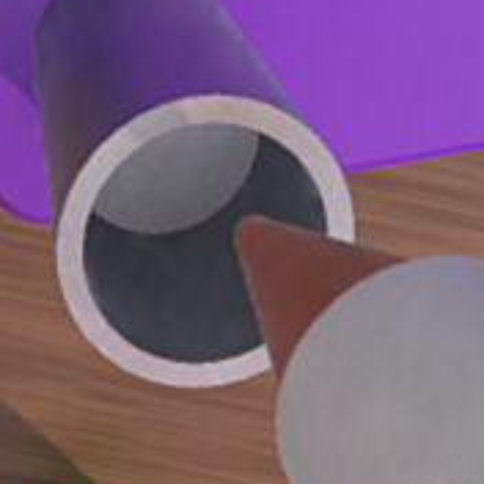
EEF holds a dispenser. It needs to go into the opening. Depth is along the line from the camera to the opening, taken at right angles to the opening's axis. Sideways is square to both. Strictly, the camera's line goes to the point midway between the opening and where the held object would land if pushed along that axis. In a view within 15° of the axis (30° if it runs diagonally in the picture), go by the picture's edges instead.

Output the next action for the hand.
Swing the dispenser's back end 6 degrees left, pivoting on its tip. Move the dispenser 2.7 mm left. Then guide it straight in.
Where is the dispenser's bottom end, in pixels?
(251, 234)
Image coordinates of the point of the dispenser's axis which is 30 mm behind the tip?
(433, 415)
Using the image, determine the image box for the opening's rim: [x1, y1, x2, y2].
[82, 122, 327, 363]
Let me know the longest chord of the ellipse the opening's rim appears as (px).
253 px
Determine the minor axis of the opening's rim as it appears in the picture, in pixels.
232 px
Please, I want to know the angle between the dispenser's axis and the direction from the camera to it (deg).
20 degrees
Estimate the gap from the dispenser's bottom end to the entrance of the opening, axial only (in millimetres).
2.7 mm
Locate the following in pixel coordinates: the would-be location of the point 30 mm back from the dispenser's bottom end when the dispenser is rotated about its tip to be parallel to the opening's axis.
(354, 442)
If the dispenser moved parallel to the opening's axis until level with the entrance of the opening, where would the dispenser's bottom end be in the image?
(244, 220)
